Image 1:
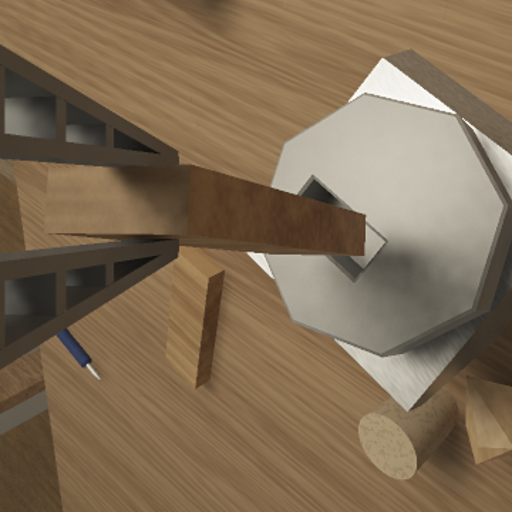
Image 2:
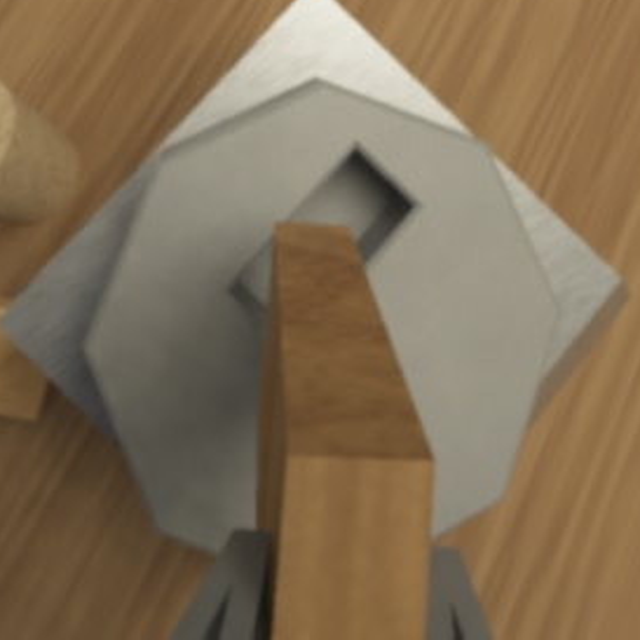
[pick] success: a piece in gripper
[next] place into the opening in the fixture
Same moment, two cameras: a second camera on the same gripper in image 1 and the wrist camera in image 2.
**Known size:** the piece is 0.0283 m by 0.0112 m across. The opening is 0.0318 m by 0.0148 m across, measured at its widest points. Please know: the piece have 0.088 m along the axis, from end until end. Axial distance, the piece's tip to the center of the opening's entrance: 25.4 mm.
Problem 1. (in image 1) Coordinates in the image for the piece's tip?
x=316, y=234

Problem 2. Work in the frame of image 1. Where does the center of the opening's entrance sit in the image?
x=333, y=227

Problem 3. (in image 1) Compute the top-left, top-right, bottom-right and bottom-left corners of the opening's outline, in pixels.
x=312, y=178, x=384, y=241, x=354, y=278, x=284, y=214

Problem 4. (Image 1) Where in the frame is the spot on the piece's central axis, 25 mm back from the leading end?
x=278, y=228

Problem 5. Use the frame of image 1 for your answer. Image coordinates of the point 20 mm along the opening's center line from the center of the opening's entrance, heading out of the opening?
x=306, y=220

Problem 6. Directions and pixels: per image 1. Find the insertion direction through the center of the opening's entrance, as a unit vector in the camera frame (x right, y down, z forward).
[0.37, 0.13, 0.92]

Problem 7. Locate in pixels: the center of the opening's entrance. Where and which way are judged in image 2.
x=323, y=249

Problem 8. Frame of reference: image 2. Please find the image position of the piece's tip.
x=303, y=322

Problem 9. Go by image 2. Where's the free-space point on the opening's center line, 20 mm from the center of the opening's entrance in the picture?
x=334, y=273

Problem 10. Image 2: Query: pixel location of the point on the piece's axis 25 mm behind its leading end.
x=310, y=378

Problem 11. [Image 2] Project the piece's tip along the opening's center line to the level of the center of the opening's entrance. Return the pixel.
x=294, y=285

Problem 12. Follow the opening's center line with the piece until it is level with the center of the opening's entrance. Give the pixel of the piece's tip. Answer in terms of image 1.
x=350, y=242

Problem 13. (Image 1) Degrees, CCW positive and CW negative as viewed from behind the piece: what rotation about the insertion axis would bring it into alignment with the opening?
-39°

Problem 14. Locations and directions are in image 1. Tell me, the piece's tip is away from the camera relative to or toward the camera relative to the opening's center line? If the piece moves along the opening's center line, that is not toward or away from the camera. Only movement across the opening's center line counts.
Toward

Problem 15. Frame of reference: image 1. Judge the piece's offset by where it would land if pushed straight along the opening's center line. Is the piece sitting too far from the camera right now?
No

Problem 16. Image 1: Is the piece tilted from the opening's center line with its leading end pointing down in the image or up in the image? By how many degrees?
Up, 1°

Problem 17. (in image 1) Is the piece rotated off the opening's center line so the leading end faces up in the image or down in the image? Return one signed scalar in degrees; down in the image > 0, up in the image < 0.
-1

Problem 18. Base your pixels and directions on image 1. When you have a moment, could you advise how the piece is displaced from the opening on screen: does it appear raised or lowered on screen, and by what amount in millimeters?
Lowered, 3.2 mm

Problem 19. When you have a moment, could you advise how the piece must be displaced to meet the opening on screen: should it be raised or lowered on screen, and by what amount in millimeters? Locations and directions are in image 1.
Raised, 3.2 mm

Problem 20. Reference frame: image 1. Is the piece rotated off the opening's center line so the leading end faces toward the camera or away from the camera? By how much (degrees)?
Away, 2°
